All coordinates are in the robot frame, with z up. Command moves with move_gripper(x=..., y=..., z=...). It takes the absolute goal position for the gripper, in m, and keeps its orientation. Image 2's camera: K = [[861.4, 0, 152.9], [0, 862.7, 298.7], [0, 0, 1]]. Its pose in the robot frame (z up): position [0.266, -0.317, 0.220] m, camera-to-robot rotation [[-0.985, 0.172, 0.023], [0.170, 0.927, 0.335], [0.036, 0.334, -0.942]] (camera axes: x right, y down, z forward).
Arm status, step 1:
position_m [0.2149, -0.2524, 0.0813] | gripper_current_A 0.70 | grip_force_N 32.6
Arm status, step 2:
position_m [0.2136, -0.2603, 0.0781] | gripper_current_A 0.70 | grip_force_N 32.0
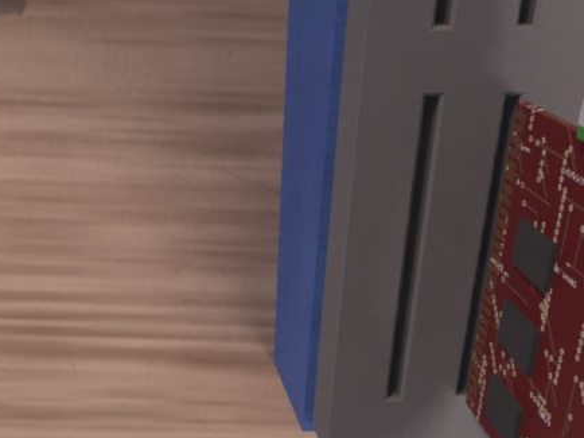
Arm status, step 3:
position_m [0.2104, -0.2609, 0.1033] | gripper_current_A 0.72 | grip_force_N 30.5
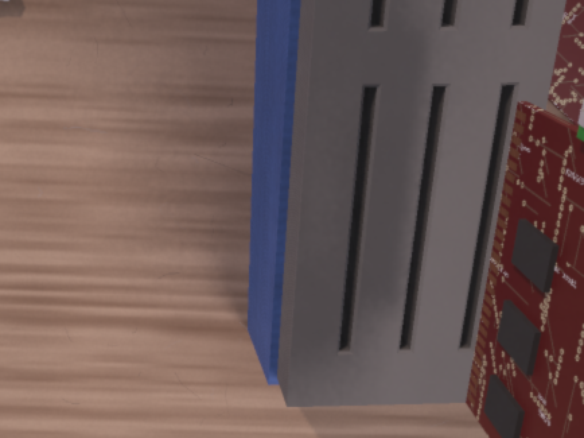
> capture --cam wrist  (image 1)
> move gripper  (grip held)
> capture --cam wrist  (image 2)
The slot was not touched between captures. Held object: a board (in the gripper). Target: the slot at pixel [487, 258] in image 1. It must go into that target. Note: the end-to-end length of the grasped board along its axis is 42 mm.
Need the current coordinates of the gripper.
[0.2104, -0.2609, 0.1033]
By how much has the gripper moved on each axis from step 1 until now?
[-0.0045, -0.0085, 0.0220]
